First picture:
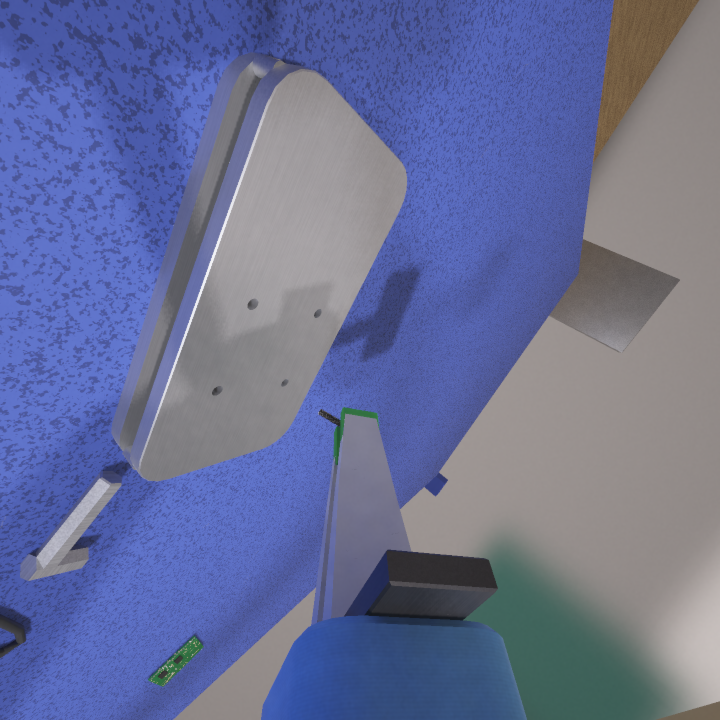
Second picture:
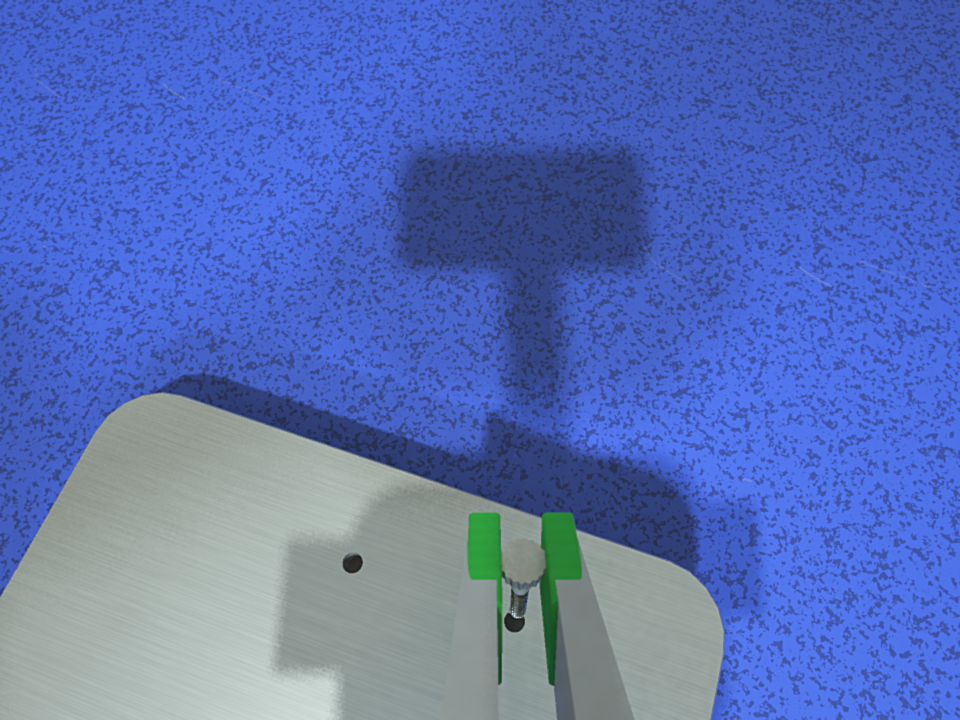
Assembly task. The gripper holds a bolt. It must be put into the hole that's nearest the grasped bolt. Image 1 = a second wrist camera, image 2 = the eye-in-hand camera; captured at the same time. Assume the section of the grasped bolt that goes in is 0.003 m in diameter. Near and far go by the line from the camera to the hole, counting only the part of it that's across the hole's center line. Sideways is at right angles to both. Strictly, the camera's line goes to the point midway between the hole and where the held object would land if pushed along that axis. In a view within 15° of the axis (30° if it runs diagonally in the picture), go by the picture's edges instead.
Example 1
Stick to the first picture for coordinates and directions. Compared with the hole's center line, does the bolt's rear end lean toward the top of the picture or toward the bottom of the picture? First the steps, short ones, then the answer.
Tip at (319, 411)
10 mm back along its center line: (339, 422)
If it were straight, that would be at (335, 425)
The difference has a component of 4.1 px toward the top of the picture
At about 2.35 px/mm, that's 4.1 / 2.35 = 1.7 mm
Its rear end leans asin(1.7 / 10) = 10° that way, so its tip points toward the bottom of the picture
So: Up

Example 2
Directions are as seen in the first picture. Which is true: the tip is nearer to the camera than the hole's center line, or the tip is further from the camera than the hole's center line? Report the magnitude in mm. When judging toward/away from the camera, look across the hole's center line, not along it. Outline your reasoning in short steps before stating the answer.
Tip at (319, 411), hole at (284, 382)
Gap along the axis ≈ 22.8 mm
Pushed straight in, it lands at (286, 382)
Its miss has a component of 0.6 px further from the camera
Scale that way ≈ 1.13 px/mm
Offset = 0.6 / 1.13 = 0.5 mm
So: 0.5 mm further

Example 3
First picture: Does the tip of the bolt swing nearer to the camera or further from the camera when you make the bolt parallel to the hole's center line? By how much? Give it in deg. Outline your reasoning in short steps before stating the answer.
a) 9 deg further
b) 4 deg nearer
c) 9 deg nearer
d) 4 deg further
Tip at (319, 411)
10 mm back along its center line: (339, 422)
If it were straight, that would be at (335, 425)
The difference has a component of 1.3 px further from the camera
At about 0.83 px/mm, that's 1.3 / 0.83 = 1.6 mm
Its rear end leans asin(1.6 / 10) = 9° that way, so its tip points nearer to the camera
So: a
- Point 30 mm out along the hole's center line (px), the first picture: (329, 422)
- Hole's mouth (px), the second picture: (514, 621)
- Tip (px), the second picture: (517, 610)
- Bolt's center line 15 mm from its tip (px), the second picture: (520, 581)
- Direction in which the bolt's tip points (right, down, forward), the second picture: [0.00, 0.60, 0.80]
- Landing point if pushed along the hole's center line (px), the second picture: (514, 616)
